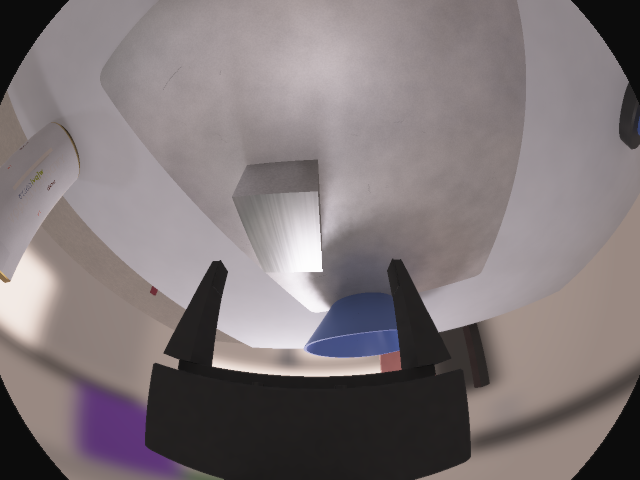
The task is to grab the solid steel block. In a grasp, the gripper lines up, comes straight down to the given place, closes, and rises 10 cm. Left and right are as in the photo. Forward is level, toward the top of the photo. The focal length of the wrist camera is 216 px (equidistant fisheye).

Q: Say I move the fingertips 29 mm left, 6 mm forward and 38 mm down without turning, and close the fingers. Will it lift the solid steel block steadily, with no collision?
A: Yes.
